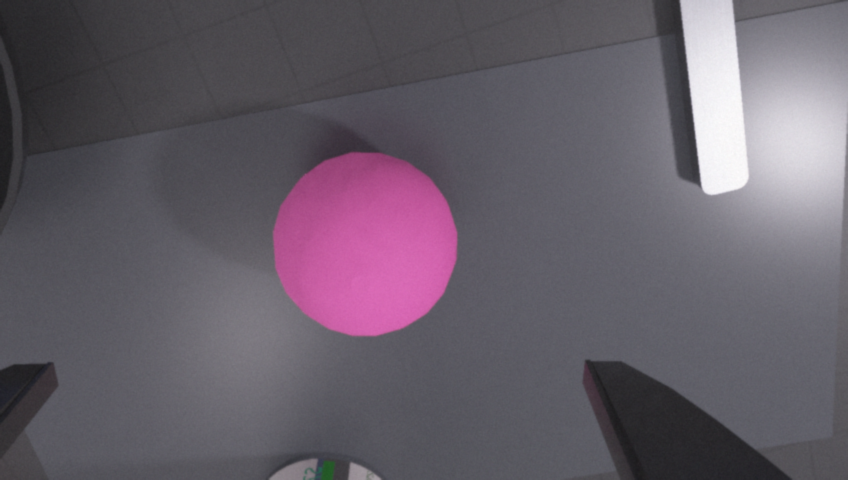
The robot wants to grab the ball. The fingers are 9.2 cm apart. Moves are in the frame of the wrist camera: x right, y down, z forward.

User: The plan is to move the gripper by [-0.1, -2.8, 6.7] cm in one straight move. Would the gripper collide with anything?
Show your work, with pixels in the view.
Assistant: Path of the gripper's tip: [321, 372] to [352, 222]
Height above the table: 18.7 cm to 11.5 cm
Nothing is in the way.
Answer: No

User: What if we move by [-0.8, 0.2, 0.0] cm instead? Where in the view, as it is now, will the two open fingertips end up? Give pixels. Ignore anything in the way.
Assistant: [12, 387] and [539, 384]

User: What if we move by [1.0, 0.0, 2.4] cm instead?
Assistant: [165, 351] and [606, 350]

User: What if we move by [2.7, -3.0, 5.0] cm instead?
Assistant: [273, 210] and [647, 210]

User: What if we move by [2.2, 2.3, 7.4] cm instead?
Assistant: [274, 404] and [603, 402]
